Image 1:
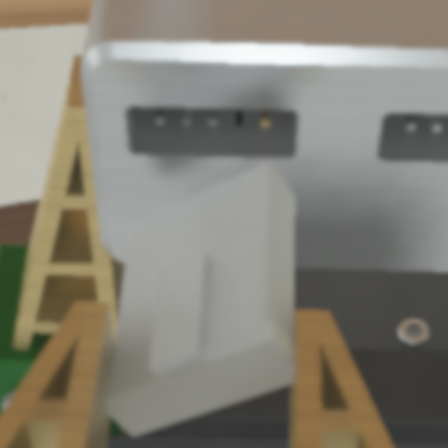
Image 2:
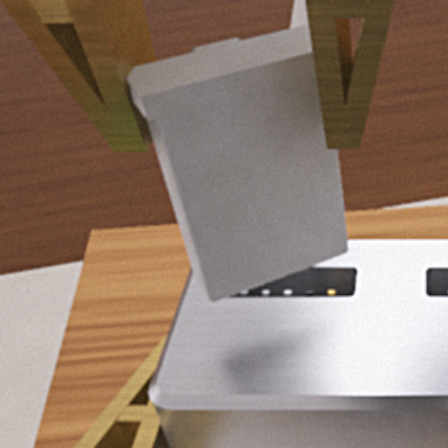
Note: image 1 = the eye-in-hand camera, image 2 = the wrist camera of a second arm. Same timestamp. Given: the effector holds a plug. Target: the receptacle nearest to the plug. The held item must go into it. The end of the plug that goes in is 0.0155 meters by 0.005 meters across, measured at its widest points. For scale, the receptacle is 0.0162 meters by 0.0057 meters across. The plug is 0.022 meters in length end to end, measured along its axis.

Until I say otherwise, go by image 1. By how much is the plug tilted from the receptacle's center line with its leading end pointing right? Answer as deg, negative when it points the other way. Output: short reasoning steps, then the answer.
Leading end at [211, 209]
20 mm back along its center line: [199, 374]
If it were straight, that would be at [203, 374]
The difference has a component of 3.8 px left
At about 12.01 px/mm, that's 3.8 / 12.01 = 0.3 mm
Its back end leans asin(0.3 / 20) = 1° that way, so its leading end points right
Answer: 1
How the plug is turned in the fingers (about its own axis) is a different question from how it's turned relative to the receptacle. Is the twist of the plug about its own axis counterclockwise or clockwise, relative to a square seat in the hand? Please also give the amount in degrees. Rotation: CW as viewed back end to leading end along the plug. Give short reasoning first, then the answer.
Across its leading end, its midline runs from [143, 238] to [283, 178]
Square in the fingers, that would run from [129, 206] to [293, 211]
So it's rolled about 31° counterclockwise
Answer: counterclockwise, 31 degrees
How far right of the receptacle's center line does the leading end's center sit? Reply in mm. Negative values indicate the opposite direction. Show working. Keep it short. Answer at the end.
Leading end at [211, 209], receptacle at [212, 133]
Gap along the axis ≈ 5.6 mm
Pushed straight in, it lands at [213, 169]
Its miss has a component of 3.0 px right
Scale that way ≈ 10.45 px/mm
Offset = 3.0 / 10.45 = 0.3 mm
Answer: 0.3
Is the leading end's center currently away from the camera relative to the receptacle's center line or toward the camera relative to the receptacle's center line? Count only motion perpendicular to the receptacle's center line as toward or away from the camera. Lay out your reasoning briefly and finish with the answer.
Image 1: leading end at [211, 209], receptacle at [212, 133]
Image 2: leading end at [273, 266], receptacle at [286, 281]
Let g be the gap along the axis, d the offset away from image 1's camera, and s the offset to the right in image 1
s ≈ 0.3 mm
In image 1 it looks 6.9 mm out along the axis: 0.62 g + 0.78 d = 6.9
In image 2 it looks 1.8 mm out along the axis: 0.79 g - 0.59 d - 0.17 s = 1.8
Solving: g = 5.6 mm, d = 4.4 mm
Answer: away
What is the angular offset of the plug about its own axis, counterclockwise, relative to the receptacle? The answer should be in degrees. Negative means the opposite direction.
31
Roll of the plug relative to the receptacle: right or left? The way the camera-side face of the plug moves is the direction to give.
left
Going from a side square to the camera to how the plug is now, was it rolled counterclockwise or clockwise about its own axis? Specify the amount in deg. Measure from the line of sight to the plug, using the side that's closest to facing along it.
counterclockwise, 35 degrees
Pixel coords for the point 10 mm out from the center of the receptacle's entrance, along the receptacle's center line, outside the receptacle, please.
[208, 206]
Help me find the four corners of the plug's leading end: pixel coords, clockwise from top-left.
[129, 221], [270, 159], [296, 196], [158, 254]
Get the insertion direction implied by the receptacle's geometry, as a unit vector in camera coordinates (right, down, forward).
[0.02, -0.80, 0.59]
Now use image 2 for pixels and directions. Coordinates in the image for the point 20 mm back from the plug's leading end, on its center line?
[234, 78]
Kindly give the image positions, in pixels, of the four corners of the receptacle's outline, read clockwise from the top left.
[219, 266], [358, 266], [355, 297], [209, 297]
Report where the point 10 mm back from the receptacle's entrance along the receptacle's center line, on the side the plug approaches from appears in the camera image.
[272, 206]
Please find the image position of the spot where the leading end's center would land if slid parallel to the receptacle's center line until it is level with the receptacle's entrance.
[281, 306]
